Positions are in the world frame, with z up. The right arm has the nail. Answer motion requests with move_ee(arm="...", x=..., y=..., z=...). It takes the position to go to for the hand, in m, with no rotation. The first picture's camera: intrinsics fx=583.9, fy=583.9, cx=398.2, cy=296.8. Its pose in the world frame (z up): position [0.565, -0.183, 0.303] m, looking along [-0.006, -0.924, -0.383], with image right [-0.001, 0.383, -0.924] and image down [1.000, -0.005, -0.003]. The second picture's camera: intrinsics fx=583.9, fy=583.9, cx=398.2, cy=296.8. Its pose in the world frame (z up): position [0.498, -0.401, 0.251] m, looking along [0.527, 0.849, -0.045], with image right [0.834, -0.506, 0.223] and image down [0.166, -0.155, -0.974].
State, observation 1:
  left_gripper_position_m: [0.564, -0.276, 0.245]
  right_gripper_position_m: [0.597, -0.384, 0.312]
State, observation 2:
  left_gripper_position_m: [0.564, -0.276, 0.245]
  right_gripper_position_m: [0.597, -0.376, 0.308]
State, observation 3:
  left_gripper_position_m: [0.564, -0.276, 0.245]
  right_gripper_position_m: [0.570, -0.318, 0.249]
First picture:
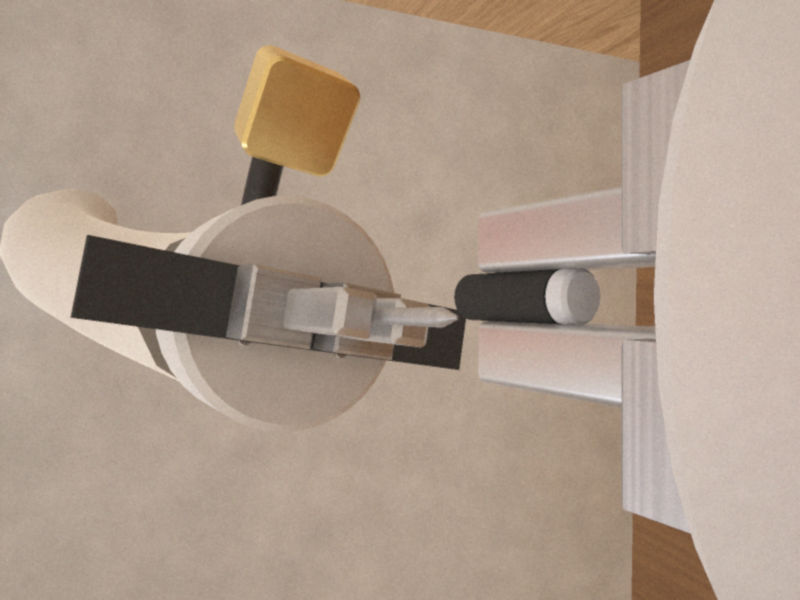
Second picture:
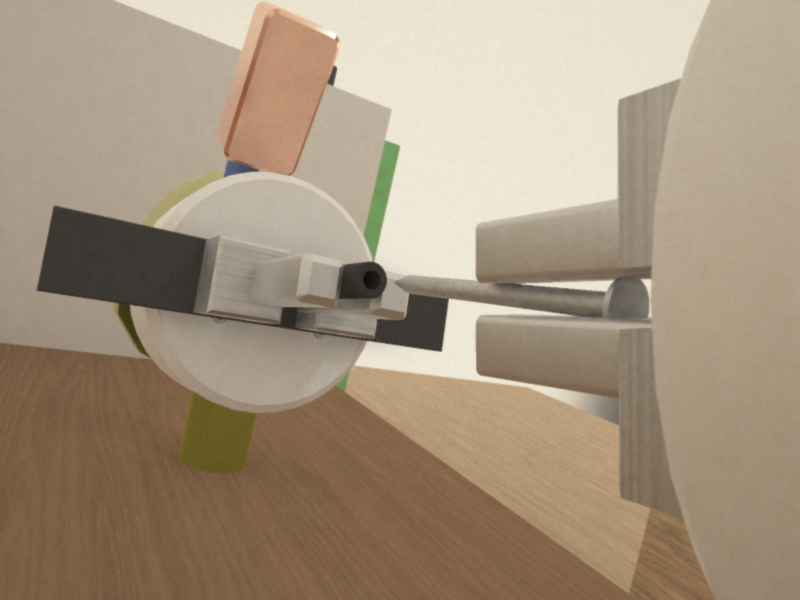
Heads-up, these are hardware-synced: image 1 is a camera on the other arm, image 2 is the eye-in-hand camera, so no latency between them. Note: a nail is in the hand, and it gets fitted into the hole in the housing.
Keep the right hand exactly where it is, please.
move_ee(arm="right", x=0.570, y=-0.318, z=0.249)
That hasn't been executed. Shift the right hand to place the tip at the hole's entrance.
move_ee(arm="right", x=0.566, y=-0.314, z=0.248)
